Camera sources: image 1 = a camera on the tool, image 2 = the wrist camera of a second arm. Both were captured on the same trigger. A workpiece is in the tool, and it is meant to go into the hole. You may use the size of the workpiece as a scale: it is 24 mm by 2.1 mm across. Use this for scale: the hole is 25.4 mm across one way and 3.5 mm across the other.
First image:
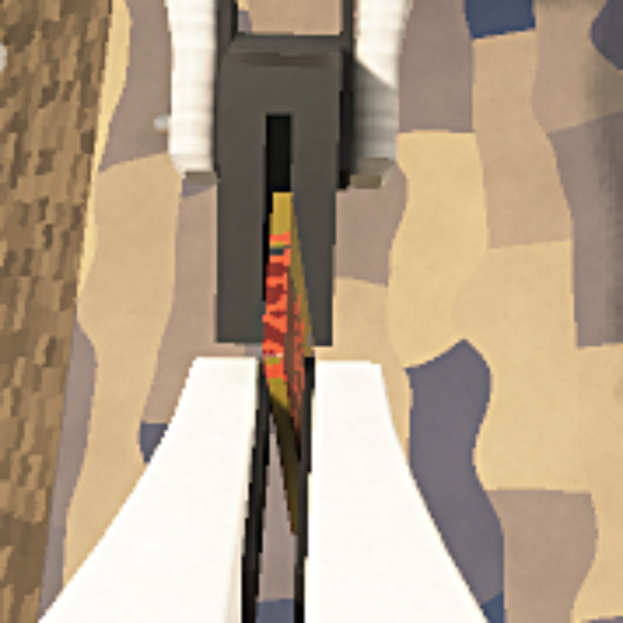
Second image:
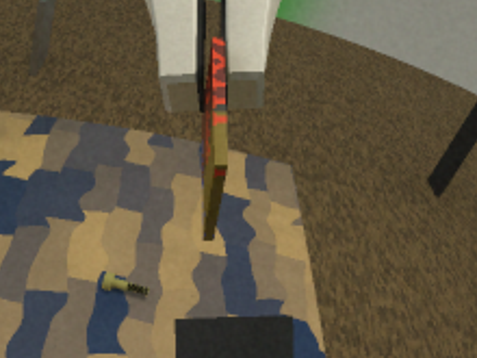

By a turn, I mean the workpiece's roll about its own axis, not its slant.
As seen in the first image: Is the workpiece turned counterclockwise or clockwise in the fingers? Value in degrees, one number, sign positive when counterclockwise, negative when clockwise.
8
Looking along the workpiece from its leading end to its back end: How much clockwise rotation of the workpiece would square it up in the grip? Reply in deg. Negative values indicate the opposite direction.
-8
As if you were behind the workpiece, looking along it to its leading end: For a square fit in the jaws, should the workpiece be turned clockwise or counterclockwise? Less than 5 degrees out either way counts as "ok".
Clockwise
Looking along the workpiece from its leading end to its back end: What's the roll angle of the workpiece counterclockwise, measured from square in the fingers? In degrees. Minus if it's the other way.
-8
